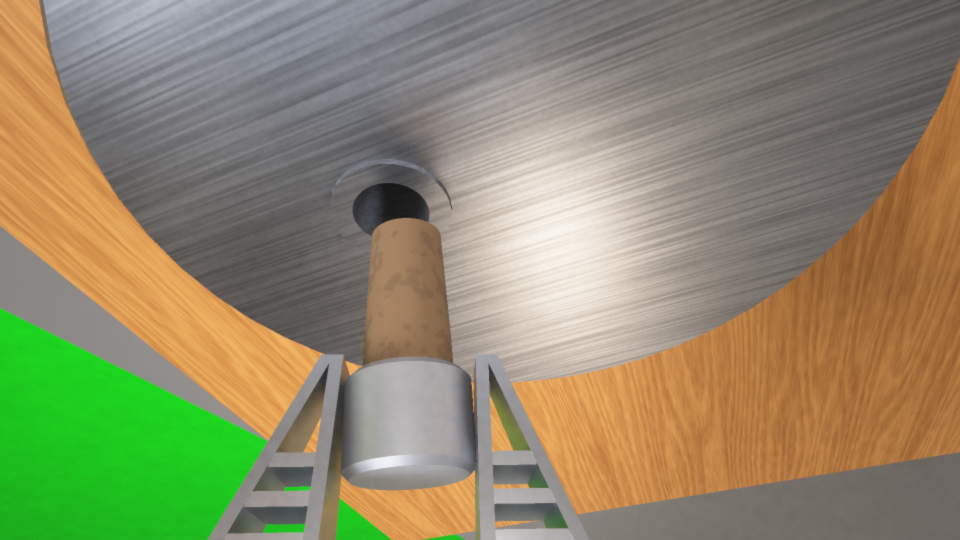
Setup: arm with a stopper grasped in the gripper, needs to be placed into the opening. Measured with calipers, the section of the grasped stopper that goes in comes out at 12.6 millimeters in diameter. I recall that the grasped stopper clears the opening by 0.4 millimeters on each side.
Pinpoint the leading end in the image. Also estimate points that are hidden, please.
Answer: (406, 237)
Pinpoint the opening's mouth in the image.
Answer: (391, 213)
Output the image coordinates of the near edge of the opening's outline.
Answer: (393, 183)
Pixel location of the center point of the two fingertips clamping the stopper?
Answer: (411, 365)
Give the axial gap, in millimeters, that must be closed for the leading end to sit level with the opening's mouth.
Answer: 9.0 mm
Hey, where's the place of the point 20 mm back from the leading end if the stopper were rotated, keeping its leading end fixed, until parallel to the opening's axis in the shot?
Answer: (398, 336)
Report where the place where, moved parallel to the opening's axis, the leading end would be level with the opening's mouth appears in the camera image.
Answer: (409, 202)
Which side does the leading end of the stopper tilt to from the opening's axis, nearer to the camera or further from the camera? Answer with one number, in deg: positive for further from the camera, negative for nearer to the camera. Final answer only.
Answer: -14
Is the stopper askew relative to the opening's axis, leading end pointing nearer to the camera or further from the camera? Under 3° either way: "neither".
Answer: nearer
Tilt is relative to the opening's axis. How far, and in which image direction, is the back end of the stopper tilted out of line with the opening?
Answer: 5° to the right
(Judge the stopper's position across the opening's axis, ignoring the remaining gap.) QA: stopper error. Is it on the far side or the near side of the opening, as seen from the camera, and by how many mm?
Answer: Near side, 2.9 mm
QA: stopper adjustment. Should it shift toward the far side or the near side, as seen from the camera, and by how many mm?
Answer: Far side, 2.9 mm
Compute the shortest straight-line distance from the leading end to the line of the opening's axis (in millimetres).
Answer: 4.1
